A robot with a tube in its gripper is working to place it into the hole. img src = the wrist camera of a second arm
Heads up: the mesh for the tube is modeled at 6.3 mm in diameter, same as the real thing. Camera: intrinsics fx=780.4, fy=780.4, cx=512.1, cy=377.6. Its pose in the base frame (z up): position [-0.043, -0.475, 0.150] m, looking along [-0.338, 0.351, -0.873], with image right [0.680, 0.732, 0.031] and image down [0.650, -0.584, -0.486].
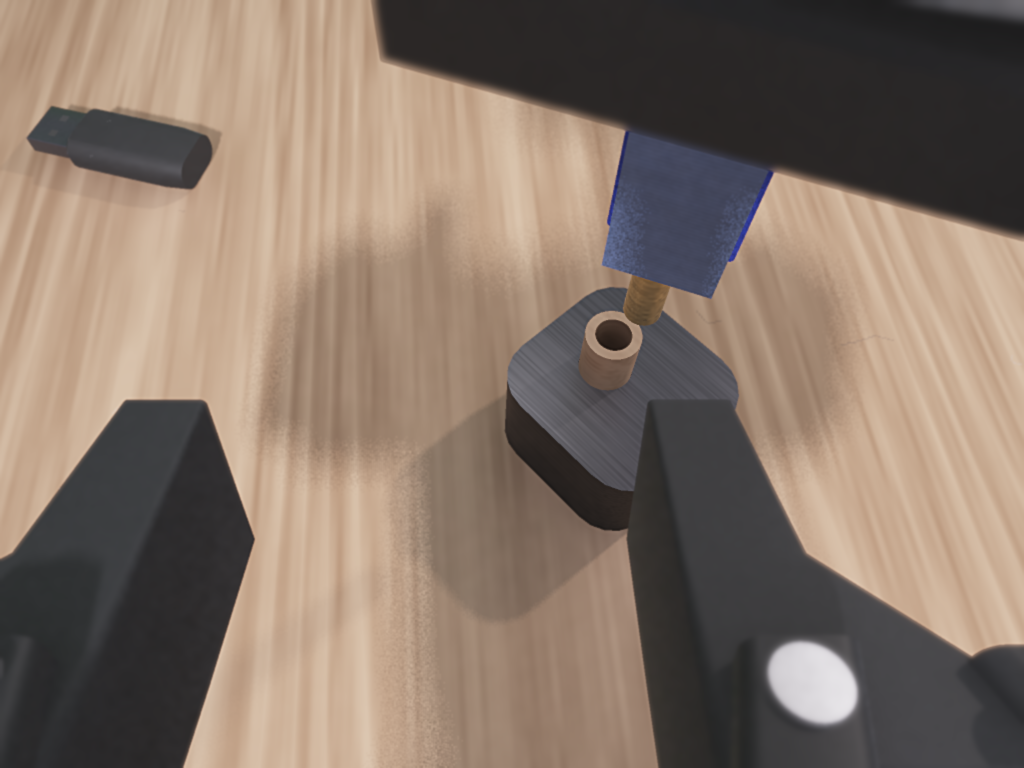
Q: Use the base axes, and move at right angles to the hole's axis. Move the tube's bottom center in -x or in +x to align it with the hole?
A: -x
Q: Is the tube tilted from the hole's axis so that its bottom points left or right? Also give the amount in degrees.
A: 0 deg
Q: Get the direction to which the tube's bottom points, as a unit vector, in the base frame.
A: [-0.01, 0.02, -1.00]
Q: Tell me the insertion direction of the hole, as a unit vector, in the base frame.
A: [0.00, 0.00, -1.00]
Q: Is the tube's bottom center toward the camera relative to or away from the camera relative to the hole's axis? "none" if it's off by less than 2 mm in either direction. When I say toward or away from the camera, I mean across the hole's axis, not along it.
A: none
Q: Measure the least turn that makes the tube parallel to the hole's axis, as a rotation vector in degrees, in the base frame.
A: [-1, -1, 0]
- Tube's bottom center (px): (642, 309)
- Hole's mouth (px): (613, 334)
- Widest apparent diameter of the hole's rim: 37 px
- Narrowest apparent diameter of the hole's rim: 31 px
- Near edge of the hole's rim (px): (609, 350)
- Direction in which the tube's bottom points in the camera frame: [-0.02, 0.46, 0.89]
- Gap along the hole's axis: 1.00 cm
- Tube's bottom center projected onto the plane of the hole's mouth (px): (632, 341)
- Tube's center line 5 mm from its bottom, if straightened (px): (647, 291)
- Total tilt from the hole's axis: 2 deg
